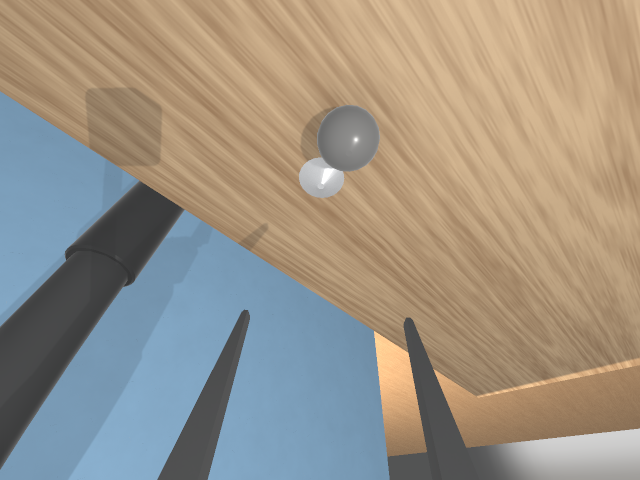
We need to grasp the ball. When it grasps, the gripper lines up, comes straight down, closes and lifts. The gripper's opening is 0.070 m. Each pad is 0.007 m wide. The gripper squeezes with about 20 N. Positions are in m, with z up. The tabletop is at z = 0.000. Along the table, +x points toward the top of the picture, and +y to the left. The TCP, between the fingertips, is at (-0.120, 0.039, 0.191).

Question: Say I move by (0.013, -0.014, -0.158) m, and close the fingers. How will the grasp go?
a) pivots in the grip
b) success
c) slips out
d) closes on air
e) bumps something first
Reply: b

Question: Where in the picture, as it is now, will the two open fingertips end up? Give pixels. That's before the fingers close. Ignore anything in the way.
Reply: (307, 143) and (390, 145)
